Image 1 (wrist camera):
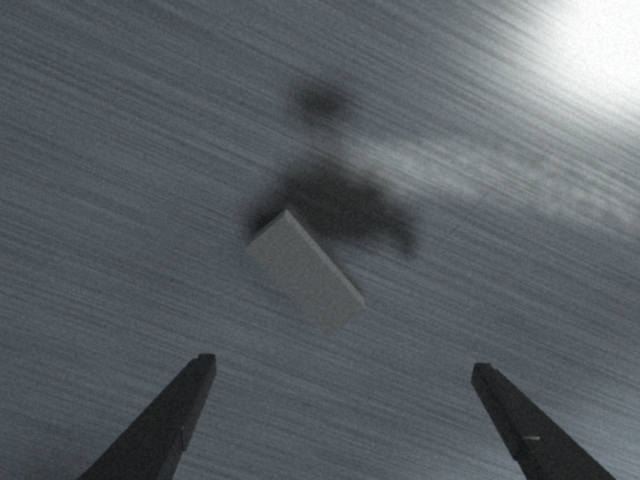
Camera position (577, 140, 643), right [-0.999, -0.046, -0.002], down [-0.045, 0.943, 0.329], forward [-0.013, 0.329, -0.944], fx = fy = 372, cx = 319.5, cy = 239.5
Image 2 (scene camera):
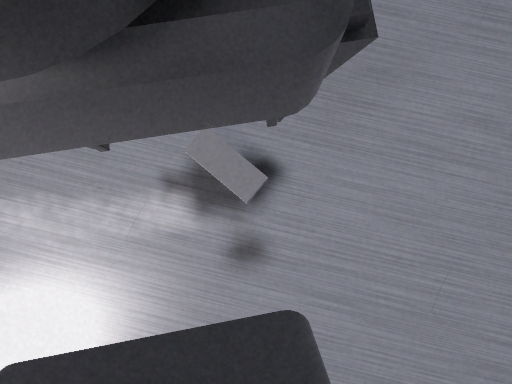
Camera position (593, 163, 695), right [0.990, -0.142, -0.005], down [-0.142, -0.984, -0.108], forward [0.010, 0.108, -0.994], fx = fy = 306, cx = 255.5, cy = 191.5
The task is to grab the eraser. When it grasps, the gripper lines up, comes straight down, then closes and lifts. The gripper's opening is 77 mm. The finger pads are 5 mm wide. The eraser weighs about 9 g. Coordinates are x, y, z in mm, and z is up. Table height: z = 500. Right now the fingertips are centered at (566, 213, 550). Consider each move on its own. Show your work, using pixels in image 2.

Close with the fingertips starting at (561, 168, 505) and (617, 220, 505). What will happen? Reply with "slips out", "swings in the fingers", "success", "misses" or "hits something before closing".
Open fingertips: (204, 226) and (281, 131)
Their height above the table: 5 mm
Way in: clear.
The fingers overlap it by 6 mm from their tips.
Width at the pads: 19 mm
Once gripped, the pads press on it head-on.
Weight: about 9 g
Center of mass: (226, 165), 13 mm horizontally from the middle of where it's gripped
The pads can hold that.
Answer: success

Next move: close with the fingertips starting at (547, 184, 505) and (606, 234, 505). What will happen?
Open fingertips: (179, 203) and (260, 114)
Their height above the table: 5 mm
Way in: clear.
The fingers overlap it by 6 mm from their tips.
Width at the pads: 19 mm
Once gripped, the pads press on it head-on.
Weight: about 9 g
Center of mass: (226, 165), 6 mm horizontally from the middle of where it's gripped
The pads can hold that.
Answer: It's held firmly, and lifts cleanly.

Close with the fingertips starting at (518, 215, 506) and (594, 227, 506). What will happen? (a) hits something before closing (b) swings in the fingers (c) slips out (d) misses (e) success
Open fingertips: (126, 161) and (243, 125)
Their height above the table: 6 mm
Way in: clear.
The fingers overlap it by 5 mm from their tips.
They meet a corner or a slope.
That's too steep for friction to hold.
Answer: c
